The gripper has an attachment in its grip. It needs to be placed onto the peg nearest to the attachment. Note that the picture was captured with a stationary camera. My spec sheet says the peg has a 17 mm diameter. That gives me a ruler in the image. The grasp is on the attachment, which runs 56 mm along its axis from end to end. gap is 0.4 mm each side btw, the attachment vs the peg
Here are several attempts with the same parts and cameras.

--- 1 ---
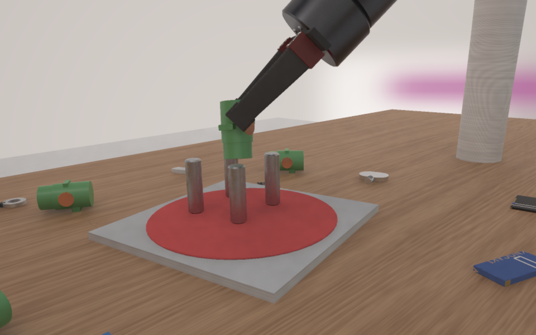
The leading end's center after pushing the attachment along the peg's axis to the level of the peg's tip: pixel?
(238, 164)

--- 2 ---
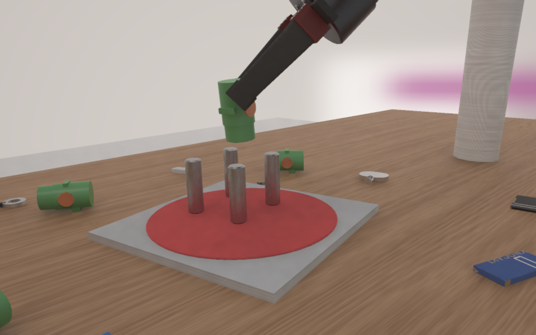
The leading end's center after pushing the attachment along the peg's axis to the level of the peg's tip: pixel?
(241, 165)

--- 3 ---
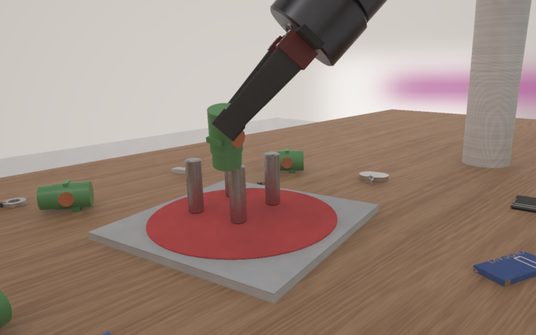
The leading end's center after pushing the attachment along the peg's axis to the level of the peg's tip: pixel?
(227, 168)

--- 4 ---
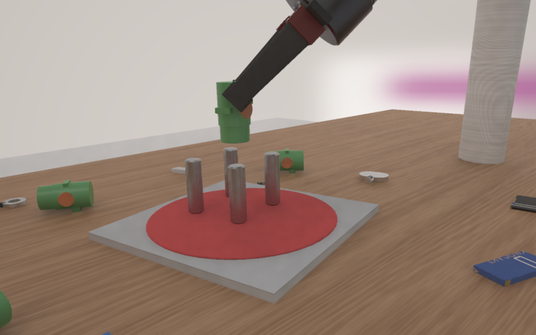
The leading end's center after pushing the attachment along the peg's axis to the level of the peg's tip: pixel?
(236, 165)

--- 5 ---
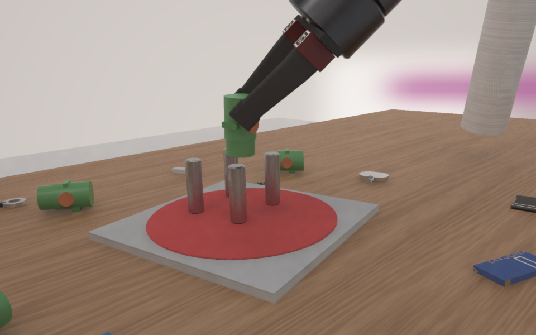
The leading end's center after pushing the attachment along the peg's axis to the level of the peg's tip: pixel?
(241, 165)

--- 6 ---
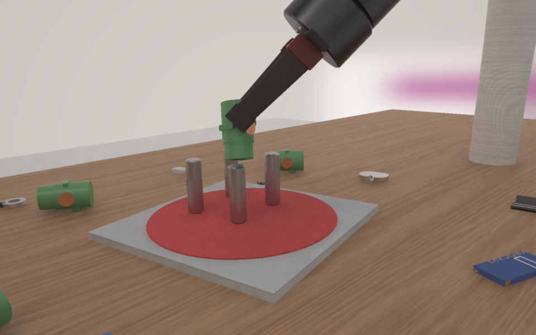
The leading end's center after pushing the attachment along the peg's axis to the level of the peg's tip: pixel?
(239, 165)

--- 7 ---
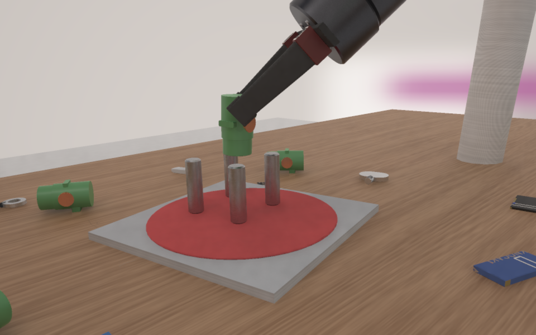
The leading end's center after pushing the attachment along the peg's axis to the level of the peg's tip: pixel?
(237, 164)

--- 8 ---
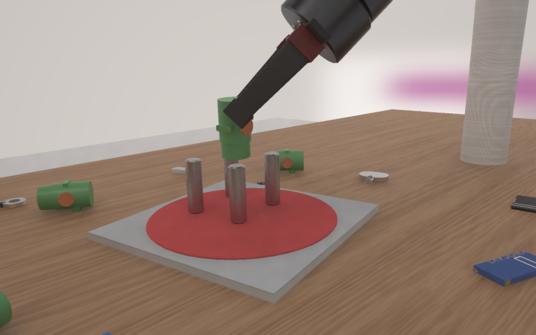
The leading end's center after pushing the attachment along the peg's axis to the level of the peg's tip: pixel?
(236, 164)
